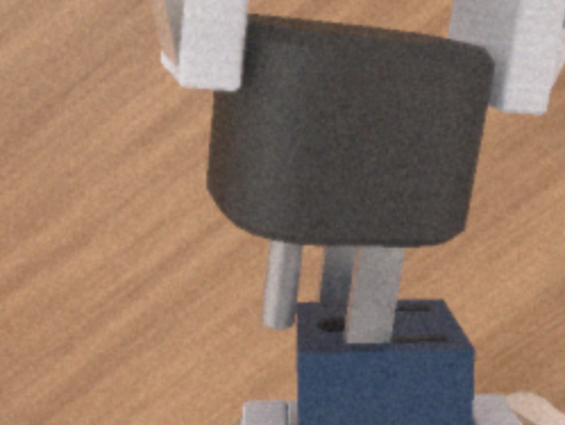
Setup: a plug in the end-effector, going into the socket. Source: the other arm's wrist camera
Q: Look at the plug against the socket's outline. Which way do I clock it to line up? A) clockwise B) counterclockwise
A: A

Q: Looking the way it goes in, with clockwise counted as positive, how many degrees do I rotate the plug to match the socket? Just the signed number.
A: +15

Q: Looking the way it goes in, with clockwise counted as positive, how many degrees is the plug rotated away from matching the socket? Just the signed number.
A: -15

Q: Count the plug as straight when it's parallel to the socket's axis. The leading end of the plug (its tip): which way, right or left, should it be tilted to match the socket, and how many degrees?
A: Right, 8°

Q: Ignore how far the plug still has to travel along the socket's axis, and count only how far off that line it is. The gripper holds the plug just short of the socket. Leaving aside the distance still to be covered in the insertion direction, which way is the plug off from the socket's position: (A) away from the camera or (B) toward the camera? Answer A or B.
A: B

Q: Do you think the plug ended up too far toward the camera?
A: Yes

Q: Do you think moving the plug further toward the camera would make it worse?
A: Yes

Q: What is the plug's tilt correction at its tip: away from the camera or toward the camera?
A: The tip needs 4° toward the camera.

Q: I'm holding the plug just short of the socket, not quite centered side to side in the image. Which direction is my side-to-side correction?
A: Rightward.
